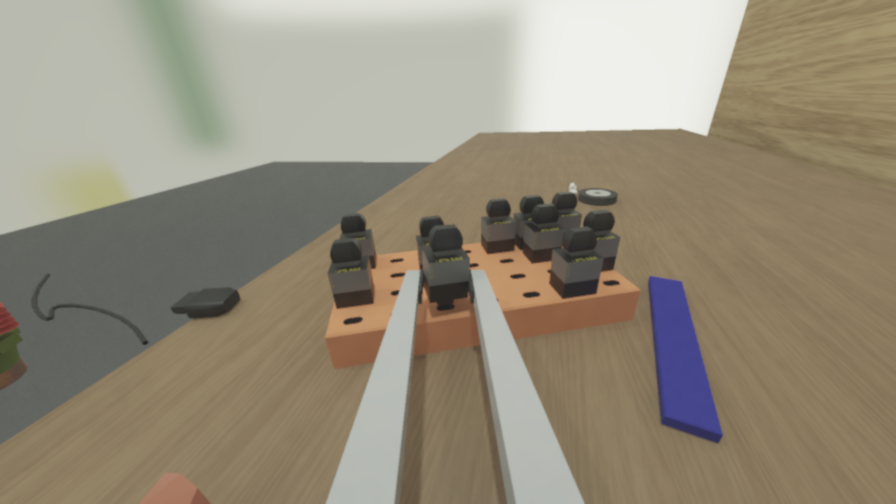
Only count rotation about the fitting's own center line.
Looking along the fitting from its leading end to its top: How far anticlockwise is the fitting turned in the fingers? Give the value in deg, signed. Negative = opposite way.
-14
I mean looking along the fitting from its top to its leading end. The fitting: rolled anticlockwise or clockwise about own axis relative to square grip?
anticlockwise
